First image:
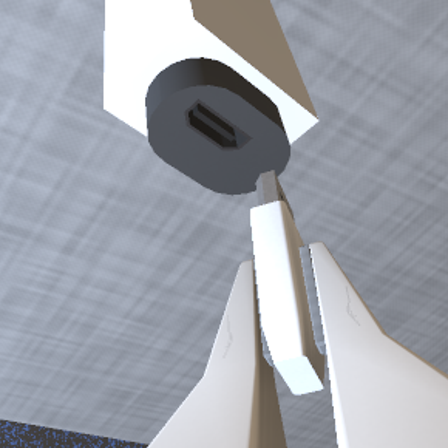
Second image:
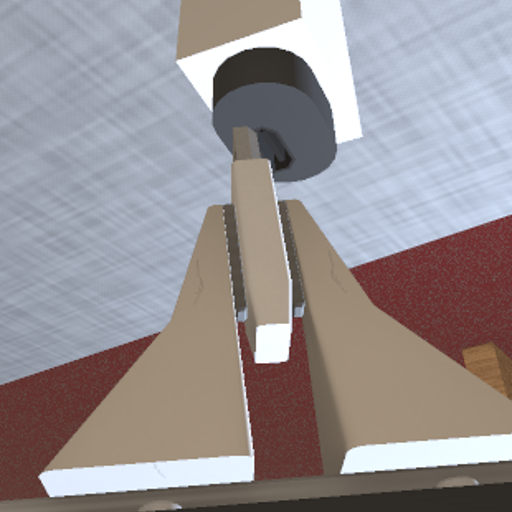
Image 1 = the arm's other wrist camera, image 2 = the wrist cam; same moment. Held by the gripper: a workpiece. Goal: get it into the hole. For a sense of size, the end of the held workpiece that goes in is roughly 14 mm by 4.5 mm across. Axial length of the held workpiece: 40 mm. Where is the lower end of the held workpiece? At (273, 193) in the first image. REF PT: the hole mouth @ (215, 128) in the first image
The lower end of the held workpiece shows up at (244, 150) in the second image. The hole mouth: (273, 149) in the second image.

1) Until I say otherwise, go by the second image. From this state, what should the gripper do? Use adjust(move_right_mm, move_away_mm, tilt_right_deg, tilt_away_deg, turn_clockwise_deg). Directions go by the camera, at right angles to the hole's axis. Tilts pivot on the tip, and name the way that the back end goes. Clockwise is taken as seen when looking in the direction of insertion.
adjust(5.9, 13.2, -6, 2, -25)
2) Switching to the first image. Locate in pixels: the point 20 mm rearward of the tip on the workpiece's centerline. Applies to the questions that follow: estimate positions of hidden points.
(284, 273)
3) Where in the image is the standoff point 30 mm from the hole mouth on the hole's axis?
(236, 234)
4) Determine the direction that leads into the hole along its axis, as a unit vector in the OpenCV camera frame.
[-0.14, -0.62, 0.77]
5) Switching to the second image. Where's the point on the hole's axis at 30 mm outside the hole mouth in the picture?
(279, 272)
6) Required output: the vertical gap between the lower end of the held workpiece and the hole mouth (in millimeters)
10.8
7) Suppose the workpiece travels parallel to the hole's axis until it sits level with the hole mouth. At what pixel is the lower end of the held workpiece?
(243, 109)
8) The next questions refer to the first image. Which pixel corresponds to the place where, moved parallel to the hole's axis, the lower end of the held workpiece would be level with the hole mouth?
(263, 160)
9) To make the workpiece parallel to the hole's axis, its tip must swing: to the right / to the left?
Left
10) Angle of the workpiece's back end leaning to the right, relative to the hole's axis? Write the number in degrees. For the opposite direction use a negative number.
-5
